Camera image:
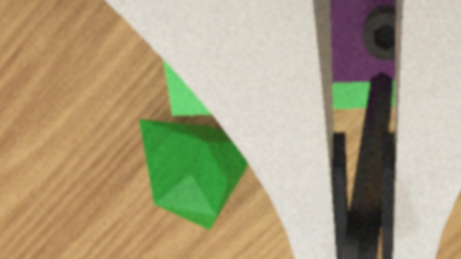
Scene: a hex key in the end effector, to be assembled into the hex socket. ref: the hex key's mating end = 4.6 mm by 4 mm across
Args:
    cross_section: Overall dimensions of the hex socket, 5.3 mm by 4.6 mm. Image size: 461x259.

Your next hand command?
Roll the hex key 3 degrees counterclockwise, as seen from its back end. Then slide it straight in.
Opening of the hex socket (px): (385, 37)
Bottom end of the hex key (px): (382, 84)
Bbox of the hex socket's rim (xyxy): [373, 24, 397, 50]
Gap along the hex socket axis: 28.2 mm
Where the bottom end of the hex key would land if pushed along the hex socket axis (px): (384, 39)
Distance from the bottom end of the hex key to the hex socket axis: 0.5 mm
